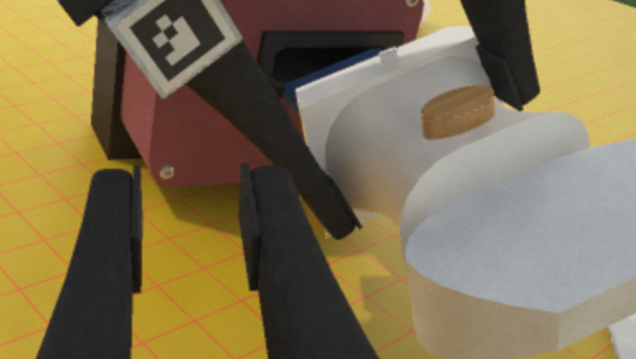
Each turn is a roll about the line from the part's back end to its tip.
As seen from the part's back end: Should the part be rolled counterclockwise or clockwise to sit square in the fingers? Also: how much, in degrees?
17 degrees counterclockwise
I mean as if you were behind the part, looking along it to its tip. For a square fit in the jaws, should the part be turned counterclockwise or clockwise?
Counterclockwise
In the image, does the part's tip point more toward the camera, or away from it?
Away
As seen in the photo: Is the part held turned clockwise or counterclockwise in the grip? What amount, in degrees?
17 degrees clockwise
